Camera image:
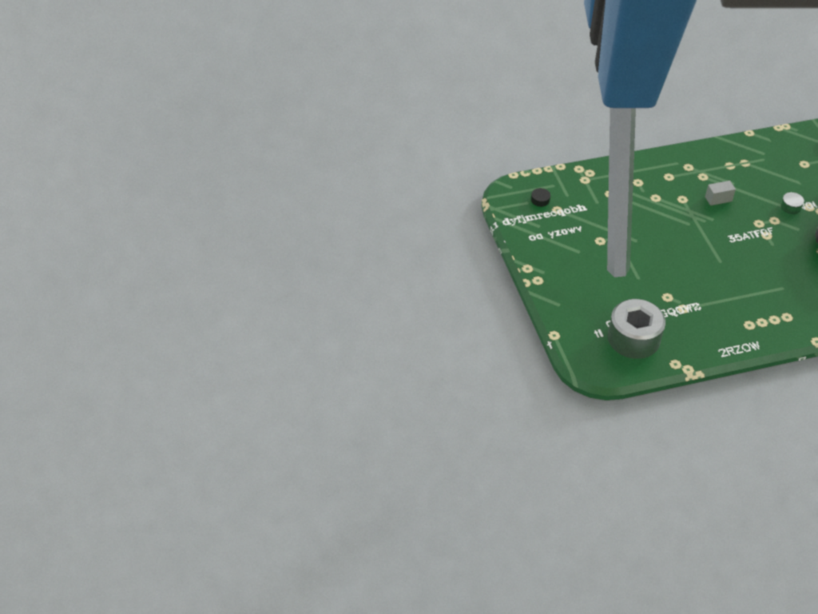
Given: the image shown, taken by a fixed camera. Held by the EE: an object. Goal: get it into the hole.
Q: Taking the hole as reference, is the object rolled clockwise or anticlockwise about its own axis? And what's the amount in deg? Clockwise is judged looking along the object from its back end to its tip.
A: clockwise, 14°
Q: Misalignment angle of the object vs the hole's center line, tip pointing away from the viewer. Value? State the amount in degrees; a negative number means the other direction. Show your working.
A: Tip at (618, 270)
30 mm back along its center line: (622, 118)
If it were straight, that would be at (652, 111)
The difference has a component of 10.6 px toward the viewer
At about 4.93 px/mm, that's 10.6 / 4.93 = 2.2 mm
Its back end leans asin(2.2 / 30) = 4° that way, so its tip points away from the viewer
Answer: 4
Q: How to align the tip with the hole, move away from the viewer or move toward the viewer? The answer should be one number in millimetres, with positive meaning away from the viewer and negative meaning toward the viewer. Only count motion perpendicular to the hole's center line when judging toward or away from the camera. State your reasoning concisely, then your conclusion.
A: Tip at (618, 270), hole at (638, 317)
Gap along the axis ≈ 12.0 mm
Pushed straight in, it lands at (607, 323)
Its miss has a component of 13.1 px toward the viewer
Scale that way ≈ 4.8 px/mm
Offset = 13.1 / 4.8 = 2.7 mm
Answer: 2.7
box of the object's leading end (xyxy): [607, 262, 629, 277]
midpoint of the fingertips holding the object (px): (617, 55)
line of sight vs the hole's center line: 43°
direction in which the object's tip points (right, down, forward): [0.10, 0.63, 0.77]
